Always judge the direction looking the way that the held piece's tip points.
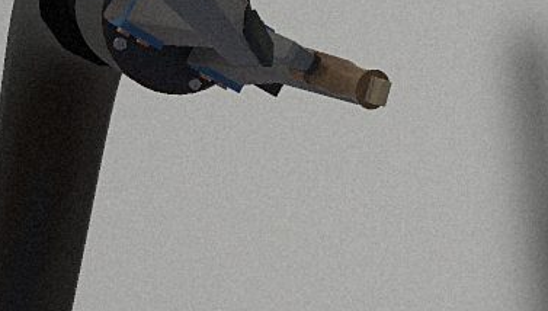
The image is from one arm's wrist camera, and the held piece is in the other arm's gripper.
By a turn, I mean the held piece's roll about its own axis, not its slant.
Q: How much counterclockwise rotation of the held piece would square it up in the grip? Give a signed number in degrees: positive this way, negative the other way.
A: 16.4
